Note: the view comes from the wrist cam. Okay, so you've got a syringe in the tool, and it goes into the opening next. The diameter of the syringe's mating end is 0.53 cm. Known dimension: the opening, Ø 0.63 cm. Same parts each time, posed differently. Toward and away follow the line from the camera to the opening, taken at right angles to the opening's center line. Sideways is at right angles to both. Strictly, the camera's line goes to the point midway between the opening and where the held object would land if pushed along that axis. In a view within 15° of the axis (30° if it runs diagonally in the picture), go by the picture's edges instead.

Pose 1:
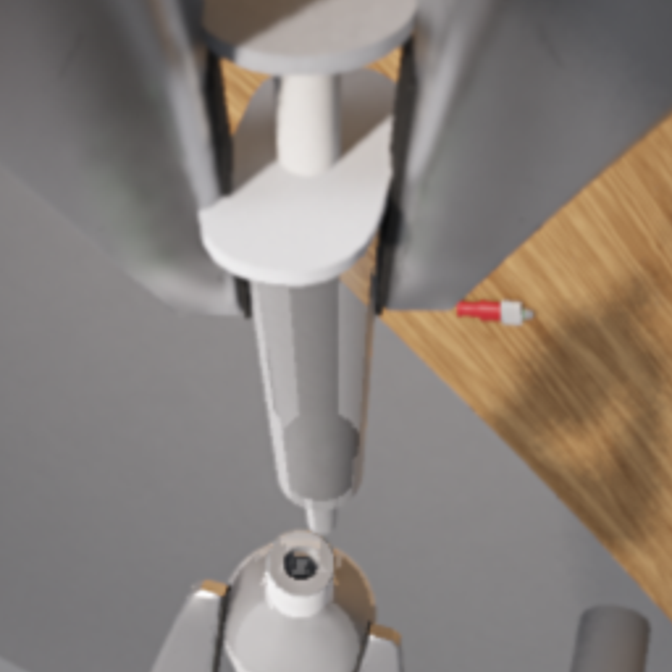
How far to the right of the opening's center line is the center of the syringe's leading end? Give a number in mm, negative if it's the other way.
3.0

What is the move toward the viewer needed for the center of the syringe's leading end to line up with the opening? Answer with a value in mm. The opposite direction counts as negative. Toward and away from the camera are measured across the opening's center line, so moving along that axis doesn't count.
2.0

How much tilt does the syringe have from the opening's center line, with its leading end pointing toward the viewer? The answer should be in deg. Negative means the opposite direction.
2

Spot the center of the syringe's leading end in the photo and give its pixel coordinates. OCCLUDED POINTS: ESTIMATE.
(322, 521)

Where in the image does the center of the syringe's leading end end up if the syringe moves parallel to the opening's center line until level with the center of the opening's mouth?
(319, 553)

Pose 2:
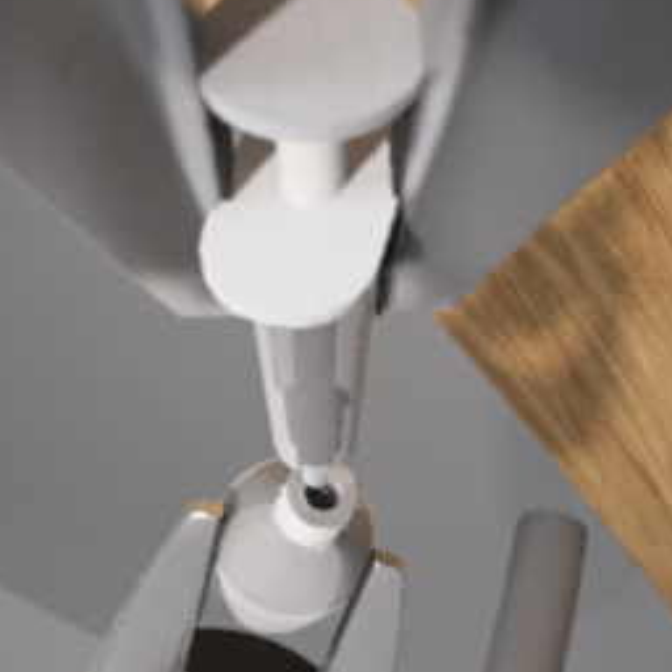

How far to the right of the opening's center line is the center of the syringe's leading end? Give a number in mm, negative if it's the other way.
-1.7

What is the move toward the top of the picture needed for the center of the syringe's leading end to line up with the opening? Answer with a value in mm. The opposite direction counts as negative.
-1.9

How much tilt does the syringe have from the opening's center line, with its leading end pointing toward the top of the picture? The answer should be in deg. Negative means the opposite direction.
-2

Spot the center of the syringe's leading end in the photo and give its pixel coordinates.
(316, 474)

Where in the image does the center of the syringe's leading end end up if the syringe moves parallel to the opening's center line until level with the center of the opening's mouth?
(313, 480)

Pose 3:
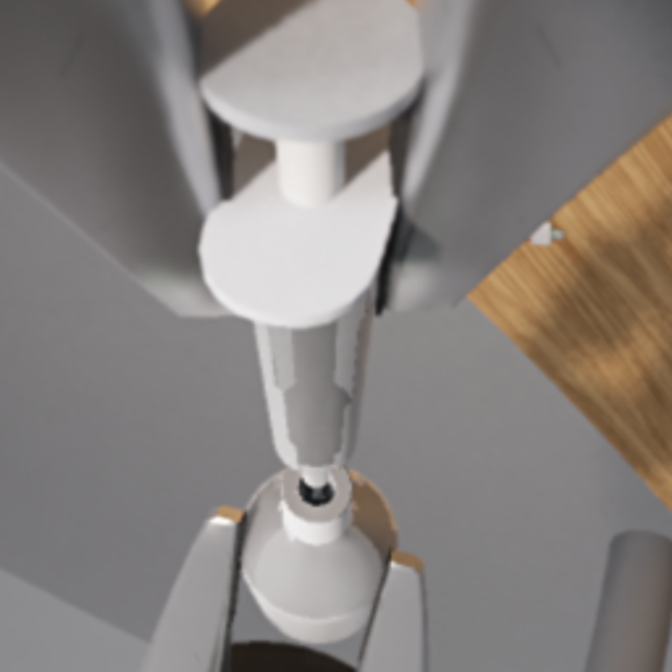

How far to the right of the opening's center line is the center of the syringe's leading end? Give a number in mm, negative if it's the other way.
0.0

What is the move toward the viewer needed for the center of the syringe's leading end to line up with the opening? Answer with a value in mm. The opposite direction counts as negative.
0.0

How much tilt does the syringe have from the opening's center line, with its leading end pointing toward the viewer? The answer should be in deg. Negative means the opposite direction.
0

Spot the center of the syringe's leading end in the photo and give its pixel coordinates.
(316, 474)

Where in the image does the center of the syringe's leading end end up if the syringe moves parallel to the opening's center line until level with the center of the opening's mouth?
(317, 488)

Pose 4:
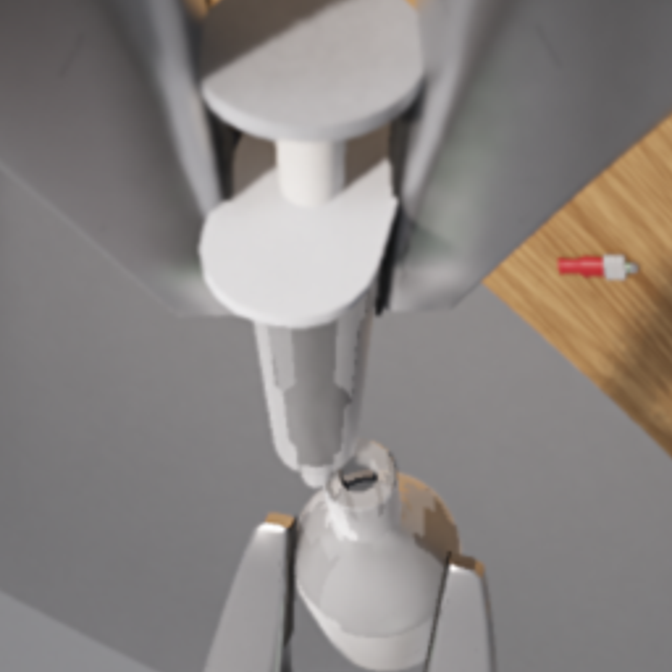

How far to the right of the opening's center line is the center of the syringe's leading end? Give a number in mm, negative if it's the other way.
-6.3

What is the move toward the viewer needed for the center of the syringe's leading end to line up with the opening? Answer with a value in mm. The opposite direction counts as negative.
1.8

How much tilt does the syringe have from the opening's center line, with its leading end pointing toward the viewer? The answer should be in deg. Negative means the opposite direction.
-7

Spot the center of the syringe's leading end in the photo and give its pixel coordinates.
(316, 474)

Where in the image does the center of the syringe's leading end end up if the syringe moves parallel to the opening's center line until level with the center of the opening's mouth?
(317, 475)

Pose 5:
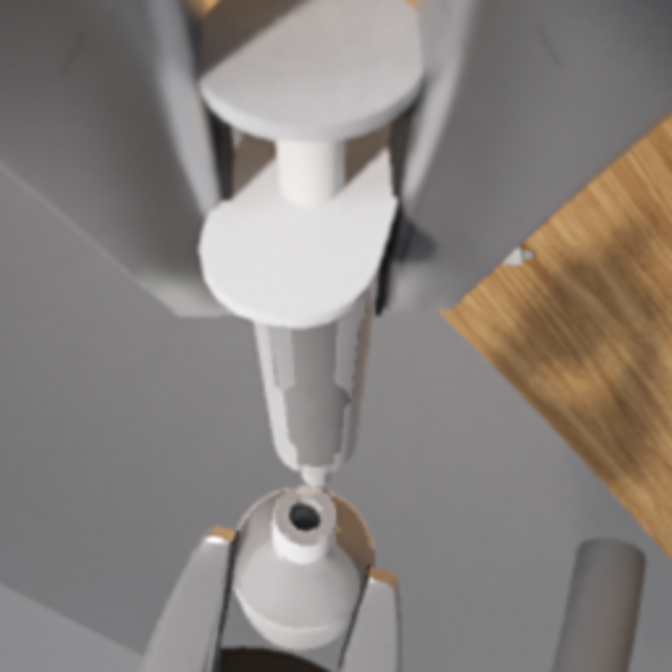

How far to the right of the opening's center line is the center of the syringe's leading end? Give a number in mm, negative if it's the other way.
1.3

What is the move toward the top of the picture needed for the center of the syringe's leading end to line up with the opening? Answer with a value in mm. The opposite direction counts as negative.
-0.1

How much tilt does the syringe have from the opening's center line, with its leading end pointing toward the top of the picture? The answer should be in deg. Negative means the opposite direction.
0

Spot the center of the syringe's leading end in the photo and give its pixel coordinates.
(316, 474)

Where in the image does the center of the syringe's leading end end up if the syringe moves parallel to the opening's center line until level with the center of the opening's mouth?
(312, 514)

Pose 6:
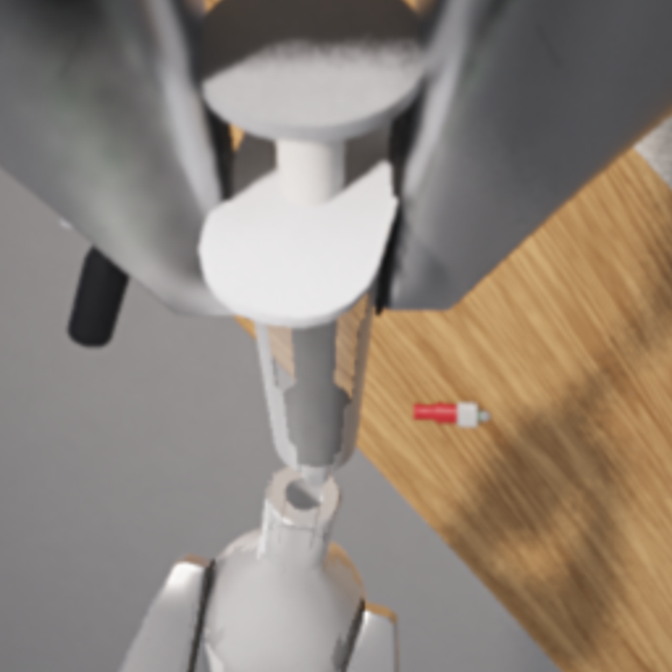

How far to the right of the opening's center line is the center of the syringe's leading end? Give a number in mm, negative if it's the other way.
1.4

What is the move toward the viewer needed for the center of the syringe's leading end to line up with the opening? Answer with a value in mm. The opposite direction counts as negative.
0.3

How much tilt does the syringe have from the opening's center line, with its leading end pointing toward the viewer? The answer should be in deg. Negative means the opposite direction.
-18

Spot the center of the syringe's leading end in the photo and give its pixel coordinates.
(316, 474)

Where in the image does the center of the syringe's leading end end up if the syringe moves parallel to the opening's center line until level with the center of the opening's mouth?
(312, 494)

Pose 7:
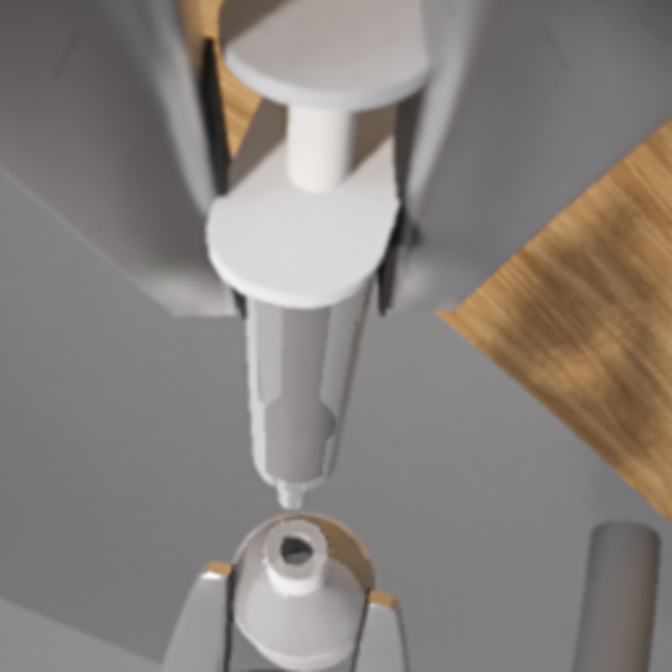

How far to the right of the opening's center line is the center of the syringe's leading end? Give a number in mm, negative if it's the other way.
0.2

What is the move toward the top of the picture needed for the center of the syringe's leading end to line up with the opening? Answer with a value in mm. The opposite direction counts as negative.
-3.1

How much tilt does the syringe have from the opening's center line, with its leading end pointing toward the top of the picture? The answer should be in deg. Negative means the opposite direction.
-4

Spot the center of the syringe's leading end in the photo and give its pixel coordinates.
(293, 496)

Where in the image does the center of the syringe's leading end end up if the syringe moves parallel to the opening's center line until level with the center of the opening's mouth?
(297, 532)

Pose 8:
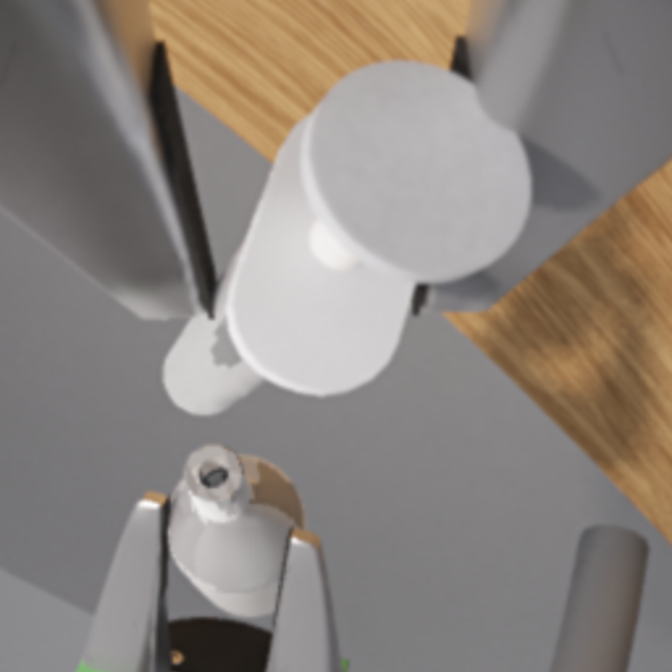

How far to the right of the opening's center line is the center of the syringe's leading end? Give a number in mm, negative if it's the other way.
0.9

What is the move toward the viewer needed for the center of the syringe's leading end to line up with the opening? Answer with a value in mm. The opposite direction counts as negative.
1.6

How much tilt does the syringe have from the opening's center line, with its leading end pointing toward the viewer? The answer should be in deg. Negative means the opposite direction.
-19

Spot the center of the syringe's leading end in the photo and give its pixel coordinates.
(185, 394)

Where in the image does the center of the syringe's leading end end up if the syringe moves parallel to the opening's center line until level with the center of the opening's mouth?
(214, 464)
